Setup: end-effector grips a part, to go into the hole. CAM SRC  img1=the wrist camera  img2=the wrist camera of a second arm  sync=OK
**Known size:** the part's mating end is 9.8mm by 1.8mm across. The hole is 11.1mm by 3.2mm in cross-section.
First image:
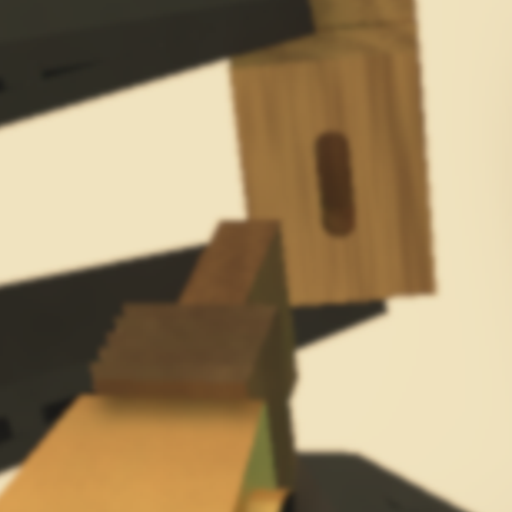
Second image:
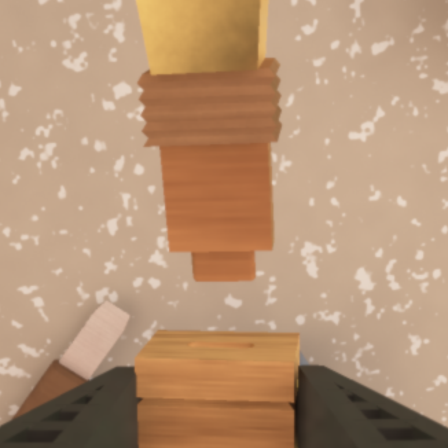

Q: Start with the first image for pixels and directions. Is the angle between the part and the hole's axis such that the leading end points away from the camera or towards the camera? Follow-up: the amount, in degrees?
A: 0°
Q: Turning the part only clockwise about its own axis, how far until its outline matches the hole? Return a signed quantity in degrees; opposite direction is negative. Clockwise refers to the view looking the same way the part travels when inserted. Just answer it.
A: +1
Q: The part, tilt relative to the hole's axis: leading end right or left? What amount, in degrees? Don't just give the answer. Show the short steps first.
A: Leading end at [273, 269]
30 mm back along its center line: [190, 463]
If it were straight, that would be at [261, 469]
The difference has a component of 70.6 px left
At about 13.41 px/mm, that's 70.6 / 13.41 = 5.3 mm
Its back end leans asin(5.3 / 30) = 10° that way, so its leading end points right
=> Right, 10°
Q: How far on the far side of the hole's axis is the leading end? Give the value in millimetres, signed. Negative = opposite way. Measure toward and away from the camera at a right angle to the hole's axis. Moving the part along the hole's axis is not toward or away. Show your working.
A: The first image: leading end at [273, 269], hole at [335, 185]
The second image: leading end at [224, 279], hole at [221, 344]
Let g be the gap along the axis, d the offset away from the first image's camera, and s the offset to the right in the first image
s ≈ -5.3 mm
In the first image it looks 7.4 mm out along the axis: 0.46 g + 0.89 d + 0.03 s = 7.4
In the second image it looks 10.1 mm out along the axis: 0.96 g - 0.07 d + 0.27 s = 10.1
Solving: g = 12.2 mm, d = 2.2 mm
=> +2.2
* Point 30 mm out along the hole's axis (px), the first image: [334, 360]
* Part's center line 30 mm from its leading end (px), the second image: [211, 80]
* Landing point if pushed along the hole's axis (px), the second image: [225, 354]
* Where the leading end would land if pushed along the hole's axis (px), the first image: [277, 204]
